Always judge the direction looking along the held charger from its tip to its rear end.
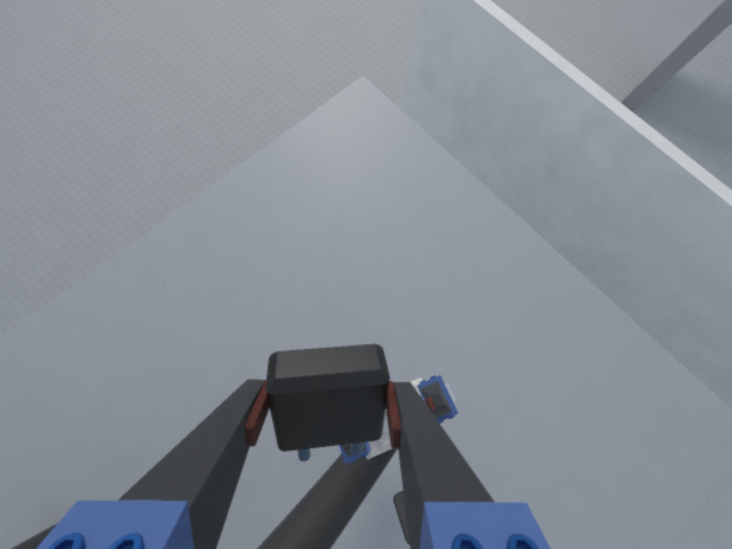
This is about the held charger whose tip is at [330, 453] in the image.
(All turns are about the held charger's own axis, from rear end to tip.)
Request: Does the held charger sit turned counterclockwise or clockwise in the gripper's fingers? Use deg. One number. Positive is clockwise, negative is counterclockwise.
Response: 7
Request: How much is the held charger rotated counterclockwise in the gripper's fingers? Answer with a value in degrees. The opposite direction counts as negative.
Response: -7
